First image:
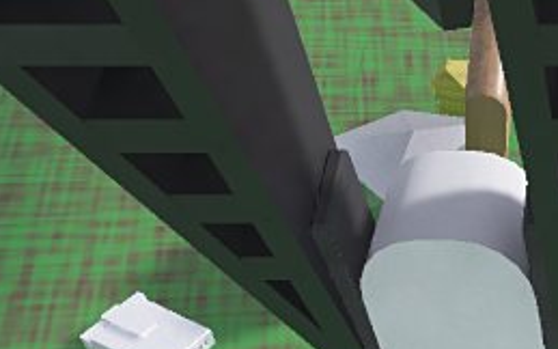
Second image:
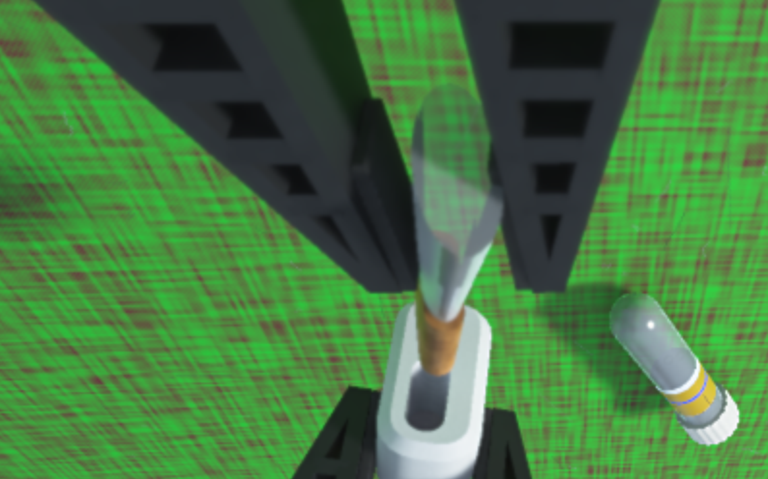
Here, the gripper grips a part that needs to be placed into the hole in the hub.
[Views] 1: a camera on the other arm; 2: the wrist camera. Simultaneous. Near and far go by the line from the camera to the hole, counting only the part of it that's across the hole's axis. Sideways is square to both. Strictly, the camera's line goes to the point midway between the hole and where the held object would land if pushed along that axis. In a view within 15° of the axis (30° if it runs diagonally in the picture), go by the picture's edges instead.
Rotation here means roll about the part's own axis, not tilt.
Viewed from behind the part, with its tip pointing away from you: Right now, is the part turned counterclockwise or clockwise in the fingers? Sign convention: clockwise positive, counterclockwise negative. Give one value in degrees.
-7

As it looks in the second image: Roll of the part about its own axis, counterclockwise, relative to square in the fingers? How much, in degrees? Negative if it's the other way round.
7

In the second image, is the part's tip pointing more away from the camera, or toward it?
Away

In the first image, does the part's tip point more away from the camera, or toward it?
Toward
